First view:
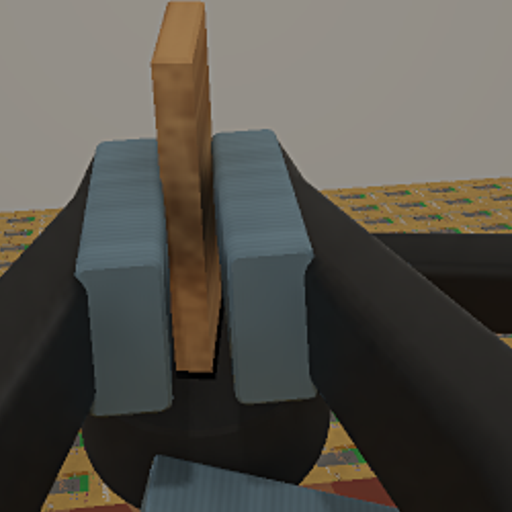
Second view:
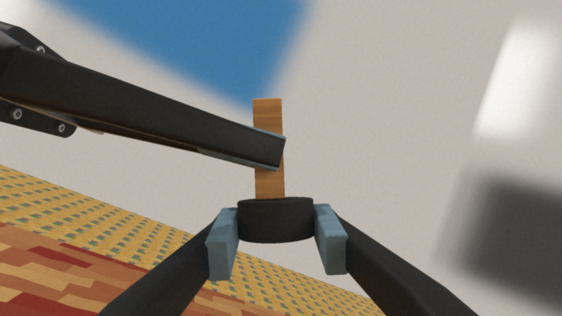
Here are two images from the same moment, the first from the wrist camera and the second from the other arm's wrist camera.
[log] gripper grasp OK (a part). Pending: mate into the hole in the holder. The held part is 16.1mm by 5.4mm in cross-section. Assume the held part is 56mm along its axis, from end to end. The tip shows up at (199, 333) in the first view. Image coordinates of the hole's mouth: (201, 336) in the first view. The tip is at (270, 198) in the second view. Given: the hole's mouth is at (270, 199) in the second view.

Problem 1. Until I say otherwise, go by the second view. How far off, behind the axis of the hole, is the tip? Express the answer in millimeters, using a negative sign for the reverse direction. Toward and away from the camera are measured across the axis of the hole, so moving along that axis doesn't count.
0.2
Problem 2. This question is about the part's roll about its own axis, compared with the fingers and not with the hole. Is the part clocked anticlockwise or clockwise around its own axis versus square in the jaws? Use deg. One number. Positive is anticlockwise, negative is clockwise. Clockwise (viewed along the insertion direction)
-9
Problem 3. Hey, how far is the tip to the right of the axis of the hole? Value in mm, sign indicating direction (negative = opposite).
0.0
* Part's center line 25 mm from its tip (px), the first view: (191, 208)
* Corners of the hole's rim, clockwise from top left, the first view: (188, 296), (225, 297), (215, 380), (175, 378)
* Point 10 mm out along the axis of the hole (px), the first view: (198, 288)
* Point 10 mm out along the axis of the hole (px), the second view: (269, 181)
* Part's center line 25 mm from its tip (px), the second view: (268, 153)
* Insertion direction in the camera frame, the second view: [0.04, 1.00, -0.07]
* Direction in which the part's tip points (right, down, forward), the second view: [0.04, 1.00, -0.07]
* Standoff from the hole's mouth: 0.5 mm
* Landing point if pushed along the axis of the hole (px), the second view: (270, 199)
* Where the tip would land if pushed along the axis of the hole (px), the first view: (200, 336)
